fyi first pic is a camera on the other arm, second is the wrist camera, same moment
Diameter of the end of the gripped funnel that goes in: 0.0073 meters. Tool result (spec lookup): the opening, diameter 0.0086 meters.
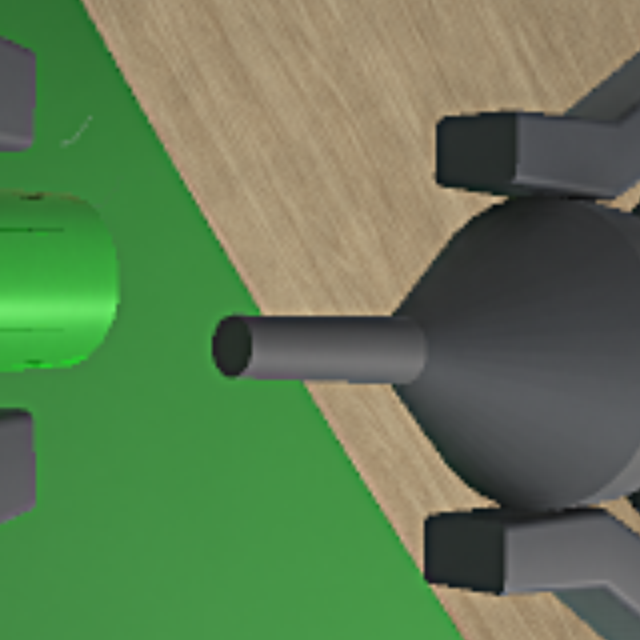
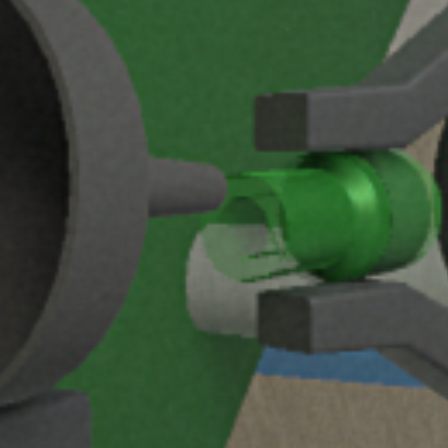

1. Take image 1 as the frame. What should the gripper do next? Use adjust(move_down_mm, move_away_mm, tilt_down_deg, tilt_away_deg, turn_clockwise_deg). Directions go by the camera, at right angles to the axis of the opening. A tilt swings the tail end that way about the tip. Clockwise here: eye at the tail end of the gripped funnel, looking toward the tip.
adjust(-6.4, 6.1, -3, 10, 0)
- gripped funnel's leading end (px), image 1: [231, 346]
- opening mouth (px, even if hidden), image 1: [57, 279]
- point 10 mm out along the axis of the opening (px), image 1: [135, 279]
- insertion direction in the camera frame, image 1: [-0.45, 0.00, -0.89]
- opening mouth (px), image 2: [242, 228]
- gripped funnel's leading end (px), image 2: [205, 188]
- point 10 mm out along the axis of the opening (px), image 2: [197, 233]
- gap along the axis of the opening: 16 mm
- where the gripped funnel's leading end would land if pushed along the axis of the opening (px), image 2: [280, 183]
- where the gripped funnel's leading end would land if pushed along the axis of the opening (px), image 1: [110, 354]

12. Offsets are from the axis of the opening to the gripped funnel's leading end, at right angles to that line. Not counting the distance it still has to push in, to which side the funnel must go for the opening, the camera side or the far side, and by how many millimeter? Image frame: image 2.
To the far side, 7 mm.

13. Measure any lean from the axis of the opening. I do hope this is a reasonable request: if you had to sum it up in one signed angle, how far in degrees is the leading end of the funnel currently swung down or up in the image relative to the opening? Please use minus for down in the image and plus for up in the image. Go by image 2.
-2°
